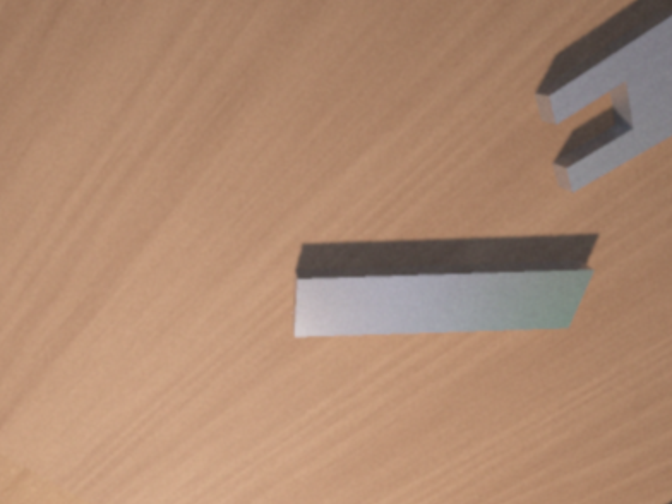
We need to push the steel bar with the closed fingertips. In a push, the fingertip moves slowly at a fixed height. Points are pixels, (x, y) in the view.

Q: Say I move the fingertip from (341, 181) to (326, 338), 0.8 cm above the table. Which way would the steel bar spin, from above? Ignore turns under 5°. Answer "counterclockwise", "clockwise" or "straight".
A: counterclockwise

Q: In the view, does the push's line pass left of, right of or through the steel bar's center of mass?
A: Left of it

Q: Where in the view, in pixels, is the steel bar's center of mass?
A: (433, 299)

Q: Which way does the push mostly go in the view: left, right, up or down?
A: down
